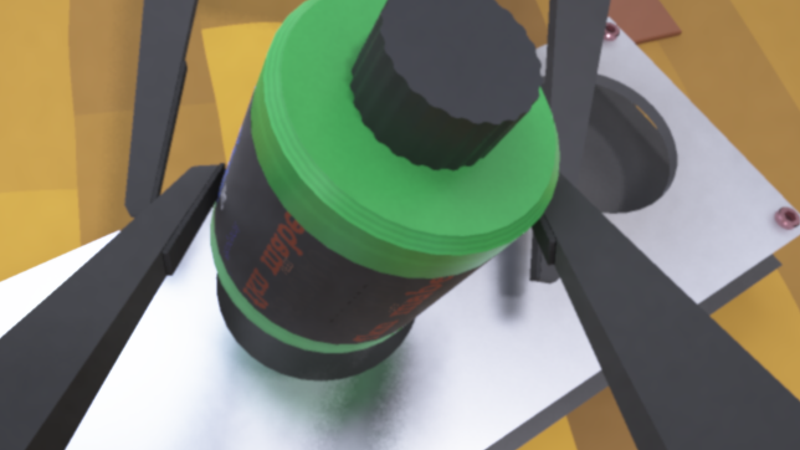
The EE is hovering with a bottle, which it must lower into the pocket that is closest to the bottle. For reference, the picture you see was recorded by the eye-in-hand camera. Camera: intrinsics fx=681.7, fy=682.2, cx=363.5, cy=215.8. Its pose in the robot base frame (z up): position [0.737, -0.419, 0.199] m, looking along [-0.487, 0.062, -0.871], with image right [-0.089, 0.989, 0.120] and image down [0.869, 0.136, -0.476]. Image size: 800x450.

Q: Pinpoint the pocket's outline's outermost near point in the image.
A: [304, 379]
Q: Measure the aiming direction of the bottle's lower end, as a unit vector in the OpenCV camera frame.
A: [-0.34, 0.44, 0.83]
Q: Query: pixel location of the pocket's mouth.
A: [320, 279]
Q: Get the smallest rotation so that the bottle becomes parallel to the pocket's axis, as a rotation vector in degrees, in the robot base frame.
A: [13, 0, 0]
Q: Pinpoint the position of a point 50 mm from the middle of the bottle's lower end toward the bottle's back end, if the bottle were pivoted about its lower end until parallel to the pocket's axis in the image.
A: [345, 97]
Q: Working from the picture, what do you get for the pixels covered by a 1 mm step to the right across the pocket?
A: 4.0
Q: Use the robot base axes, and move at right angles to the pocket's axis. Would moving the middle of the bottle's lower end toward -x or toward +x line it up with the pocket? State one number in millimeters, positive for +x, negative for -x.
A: -4
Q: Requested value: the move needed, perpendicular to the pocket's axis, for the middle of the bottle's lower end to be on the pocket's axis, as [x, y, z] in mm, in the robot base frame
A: [-3.7, 0.8, 0.0]
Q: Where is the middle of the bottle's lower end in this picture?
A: [322, 244]
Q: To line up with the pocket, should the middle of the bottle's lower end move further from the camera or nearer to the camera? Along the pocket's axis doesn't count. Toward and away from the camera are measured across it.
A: further
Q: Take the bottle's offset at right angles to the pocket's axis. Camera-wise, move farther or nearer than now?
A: Farther
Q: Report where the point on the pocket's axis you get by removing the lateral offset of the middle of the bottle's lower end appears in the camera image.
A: [328, 229]
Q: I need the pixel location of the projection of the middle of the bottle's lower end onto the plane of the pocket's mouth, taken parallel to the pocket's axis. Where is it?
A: [315, 292]
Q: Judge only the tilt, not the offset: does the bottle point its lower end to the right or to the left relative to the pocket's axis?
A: left
